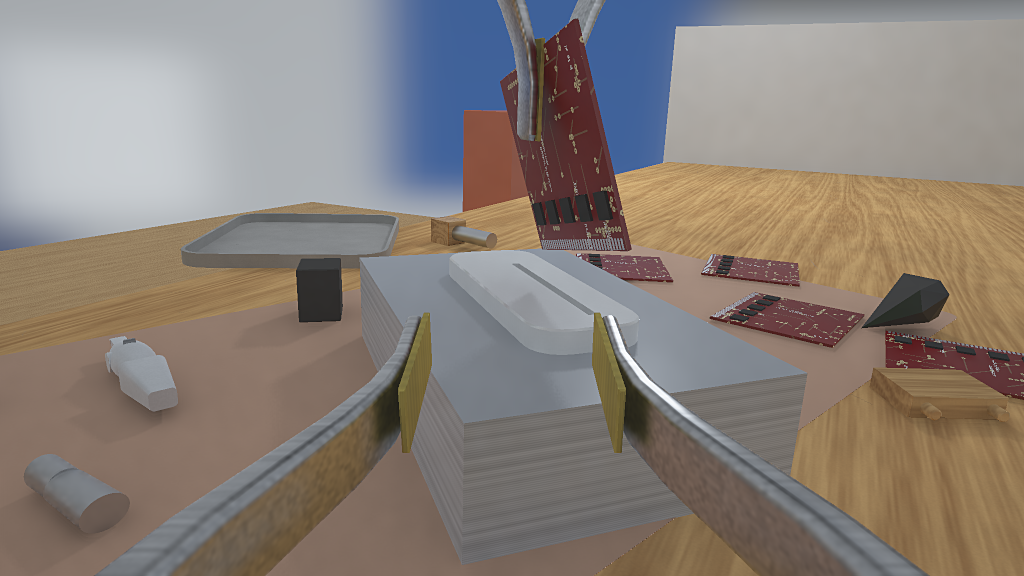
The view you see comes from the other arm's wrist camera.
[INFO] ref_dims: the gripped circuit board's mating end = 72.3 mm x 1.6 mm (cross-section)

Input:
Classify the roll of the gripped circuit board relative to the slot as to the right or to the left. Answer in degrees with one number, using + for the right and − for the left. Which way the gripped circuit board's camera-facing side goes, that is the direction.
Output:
-2

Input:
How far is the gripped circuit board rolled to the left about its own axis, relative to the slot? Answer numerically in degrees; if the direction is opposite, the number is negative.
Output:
+2
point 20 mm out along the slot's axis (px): (551, 235)

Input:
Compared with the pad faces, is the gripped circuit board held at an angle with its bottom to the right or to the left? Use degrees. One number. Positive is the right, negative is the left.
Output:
+13

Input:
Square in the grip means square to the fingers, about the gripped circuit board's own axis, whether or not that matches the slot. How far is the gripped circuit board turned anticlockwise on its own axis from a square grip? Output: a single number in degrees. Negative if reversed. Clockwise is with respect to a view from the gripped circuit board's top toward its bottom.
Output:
-3
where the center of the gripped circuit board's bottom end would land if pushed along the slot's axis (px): (576, 304)
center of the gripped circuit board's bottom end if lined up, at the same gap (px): (551, 235)
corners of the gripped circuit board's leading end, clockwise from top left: (543, 249), (547, 248), (629, 250), (624, 251)

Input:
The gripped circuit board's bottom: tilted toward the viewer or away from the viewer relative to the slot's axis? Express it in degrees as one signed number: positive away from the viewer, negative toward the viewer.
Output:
-6

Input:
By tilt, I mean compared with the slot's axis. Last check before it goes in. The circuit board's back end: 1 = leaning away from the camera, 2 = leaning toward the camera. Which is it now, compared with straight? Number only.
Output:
1

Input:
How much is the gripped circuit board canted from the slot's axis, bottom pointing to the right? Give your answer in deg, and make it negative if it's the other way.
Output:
+17

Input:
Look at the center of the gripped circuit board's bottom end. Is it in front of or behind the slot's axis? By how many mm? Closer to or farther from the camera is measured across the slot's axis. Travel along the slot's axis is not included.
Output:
23 mm in front

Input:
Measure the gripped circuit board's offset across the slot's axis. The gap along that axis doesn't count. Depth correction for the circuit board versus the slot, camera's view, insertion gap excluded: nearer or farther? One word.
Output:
farther
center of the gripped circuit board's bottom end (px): (580, 249)
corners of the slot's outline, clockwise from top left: (511, 263), (518, 263), (597, 314), (588, 315)

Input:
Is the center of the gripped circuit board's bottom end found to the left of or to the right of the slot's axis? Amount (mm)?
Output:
11 mm right

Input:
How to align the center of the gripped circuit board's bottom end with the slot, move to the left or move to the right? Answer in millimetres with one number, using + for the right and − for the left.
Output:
-11
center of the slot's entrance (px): (548, 285)
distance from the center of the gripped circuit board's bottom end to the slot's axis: 25 mm
